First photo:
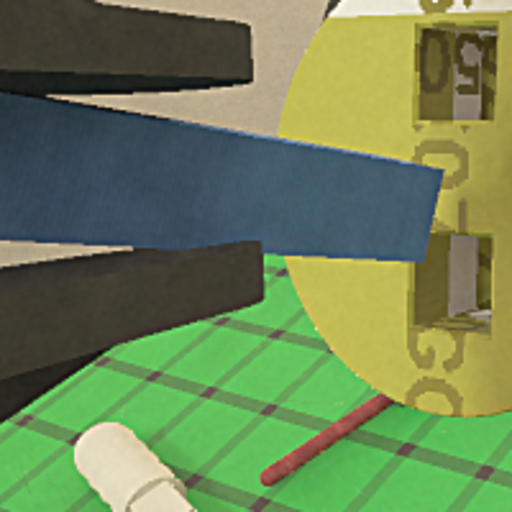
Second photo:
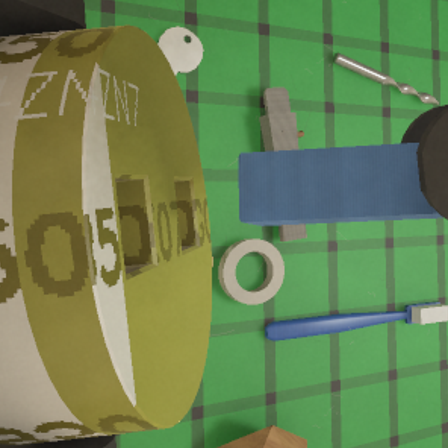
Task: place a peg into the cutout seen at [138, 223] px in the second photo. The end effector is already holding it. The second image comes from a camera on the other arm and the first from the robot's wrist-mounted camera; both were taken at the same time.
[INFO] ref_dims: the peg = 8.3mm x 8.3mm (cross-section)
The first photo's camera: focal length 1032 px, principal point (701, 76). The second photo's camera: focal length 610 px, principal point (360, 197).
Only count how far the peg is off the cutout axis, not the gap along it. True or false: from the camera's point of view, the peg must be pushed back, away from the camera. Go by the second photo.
False
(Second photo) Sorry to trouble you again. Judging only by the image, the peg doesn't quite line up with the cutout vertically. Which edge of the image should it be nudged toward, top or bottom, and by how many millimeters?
Bottom, 2 mm
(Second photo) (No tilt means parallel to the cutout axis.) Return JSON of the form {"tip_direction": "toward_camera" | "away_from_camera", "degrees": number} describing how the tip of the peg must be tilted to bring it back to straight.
{"tip_direction": "toward_camera", "degrees": 9}
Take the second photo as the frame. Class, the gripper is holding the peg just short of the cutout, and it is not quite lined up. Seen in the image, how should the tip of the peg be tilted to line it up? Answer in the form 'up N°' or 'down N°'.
down 3°
